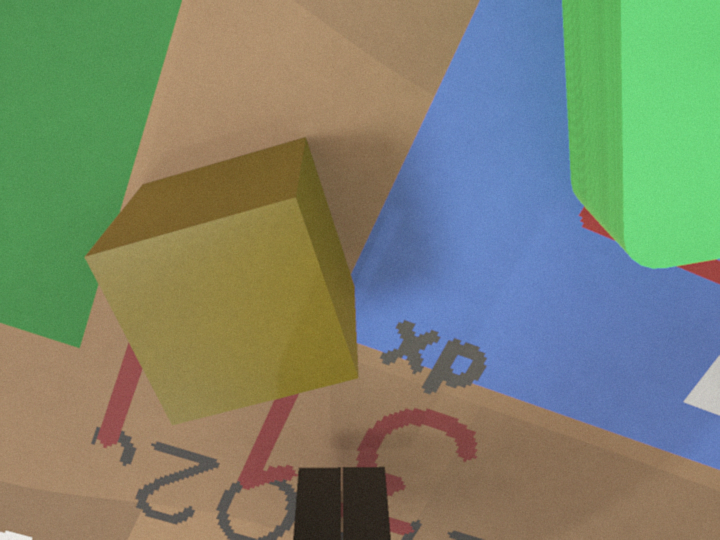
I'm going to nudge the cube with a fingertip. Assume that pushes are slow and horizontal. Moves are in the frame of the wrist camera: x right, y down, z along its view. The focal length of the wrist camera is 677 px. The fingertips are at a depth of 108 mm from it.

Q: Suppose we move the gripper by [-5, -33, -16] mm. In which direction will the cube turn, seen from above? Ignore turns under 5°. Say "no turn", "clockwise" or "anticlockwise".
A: anticlockwise
